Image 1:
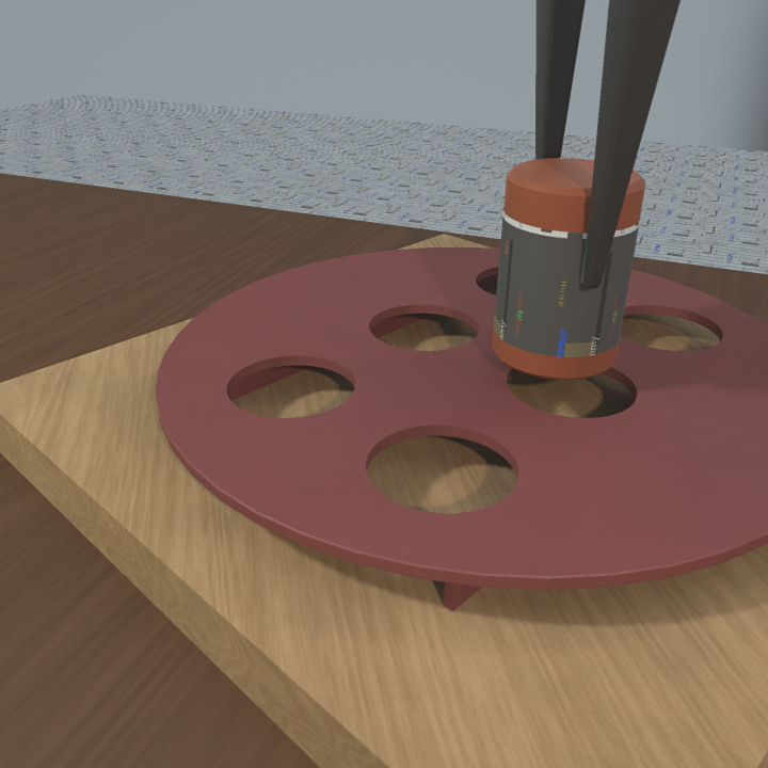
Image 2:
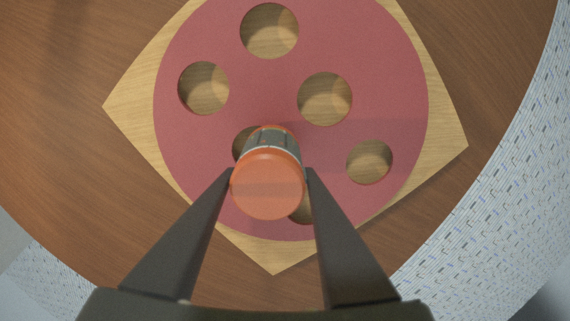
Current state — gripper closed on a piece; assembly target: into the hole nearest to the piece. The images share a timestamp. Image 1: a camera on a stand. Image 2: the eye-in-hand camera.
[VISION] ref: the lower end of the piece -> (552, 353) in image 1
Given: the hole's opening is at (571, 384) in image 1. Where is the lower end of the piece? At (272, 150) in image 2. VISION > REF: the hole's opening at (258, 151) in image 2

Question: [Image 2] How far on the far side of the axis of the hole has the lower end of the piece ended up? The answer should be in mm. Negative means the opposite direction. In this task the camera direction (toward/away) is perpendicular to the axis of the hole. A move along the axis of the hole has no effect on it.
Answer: -6.1

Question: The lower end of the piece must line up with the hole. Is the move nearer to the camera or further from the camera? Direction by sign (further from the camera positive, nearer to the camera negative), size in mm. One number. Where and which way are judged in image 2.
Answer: 6.1

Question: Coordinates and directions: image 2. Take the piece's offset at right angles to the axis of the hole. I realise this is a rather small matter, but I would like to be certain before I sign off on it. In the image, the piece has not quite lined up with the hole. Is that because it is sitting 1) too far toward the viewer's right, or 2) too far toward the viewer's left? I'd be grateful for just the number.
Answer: 1

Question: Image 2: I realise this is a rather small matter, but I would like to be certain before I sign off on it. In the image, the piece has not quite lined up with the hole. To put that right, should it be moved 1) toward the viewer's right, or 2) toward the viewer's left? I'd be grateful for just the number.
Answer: 2

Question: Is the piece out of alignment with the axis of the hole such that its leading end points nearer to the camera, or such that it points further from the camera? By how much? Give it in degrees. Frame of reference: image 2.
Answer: 0°
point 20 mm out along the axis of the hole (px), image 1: (578, 333)
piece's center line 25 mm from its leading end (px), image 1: (560, 290)
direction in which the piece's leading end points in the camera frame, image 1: [-0.01, 0.87, 0.48]
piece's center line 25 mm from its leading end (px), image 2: (270, 162)
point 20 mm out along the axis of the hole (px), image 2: (255, 161)
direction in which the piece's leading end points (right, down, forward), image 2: [0.00, -0.39, 0.92]
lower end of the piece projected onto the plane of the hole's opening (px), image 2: (272, 147)
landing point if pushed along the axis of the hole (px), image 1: (551, 368)
